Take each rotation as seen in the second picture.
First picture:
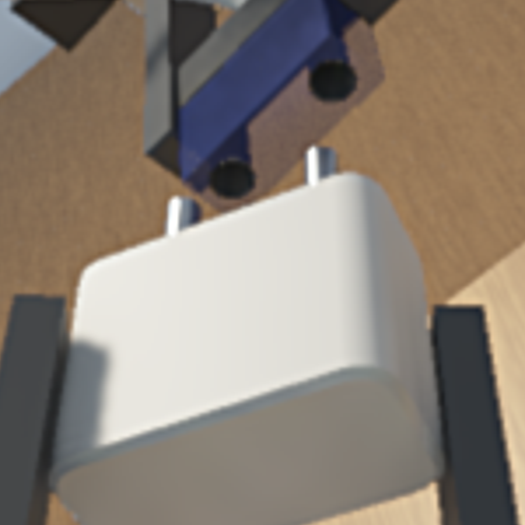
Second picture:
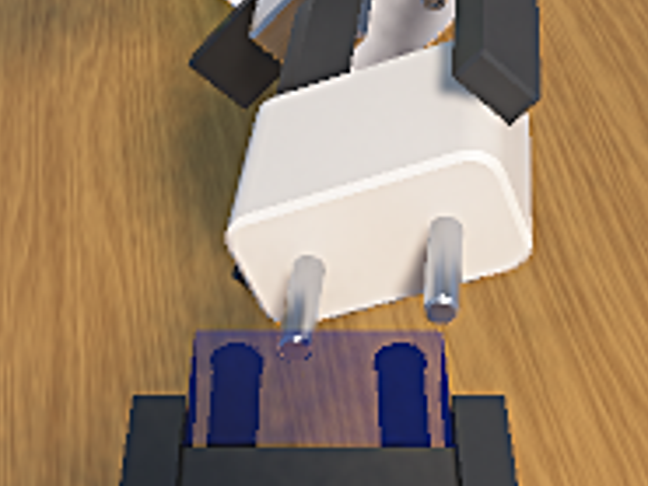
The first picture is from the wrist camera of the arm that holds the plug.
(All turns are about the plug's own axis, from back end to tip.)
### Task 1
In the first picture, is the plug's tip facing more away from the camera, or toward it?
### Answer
away
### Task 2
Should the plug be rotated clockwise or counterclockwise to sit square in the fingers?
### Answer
counterclockwise
